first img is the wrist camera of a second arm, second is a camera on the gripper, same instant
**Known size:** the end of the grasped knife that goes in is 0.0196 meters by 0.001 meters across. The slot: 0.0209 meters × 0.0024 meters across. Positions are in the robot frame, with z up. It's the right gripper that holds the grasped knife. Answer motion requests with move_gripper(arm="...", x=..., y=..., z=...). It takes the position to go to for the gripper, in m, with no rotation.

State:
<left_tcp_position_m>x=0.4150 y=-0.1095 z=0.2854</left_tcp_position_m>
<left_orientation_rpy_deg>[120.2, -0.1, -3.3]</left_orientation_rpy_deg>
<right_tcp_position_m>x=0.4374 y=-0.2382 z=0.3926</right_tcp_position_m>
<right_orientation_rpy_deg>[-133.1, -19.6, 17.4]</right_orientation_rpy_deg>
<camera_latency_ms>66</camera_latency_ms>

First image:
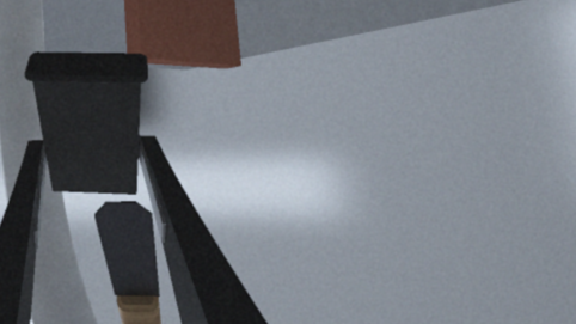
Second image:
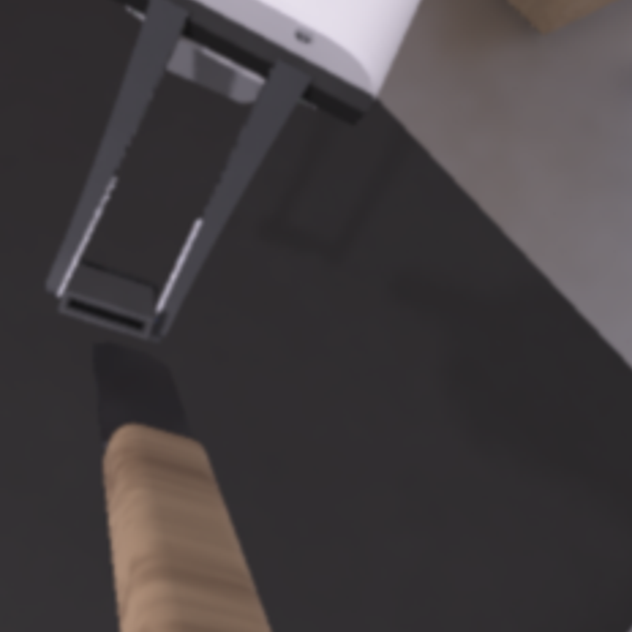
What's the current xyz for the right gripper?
x=0.4374 y=-0.2382 z=0.3926
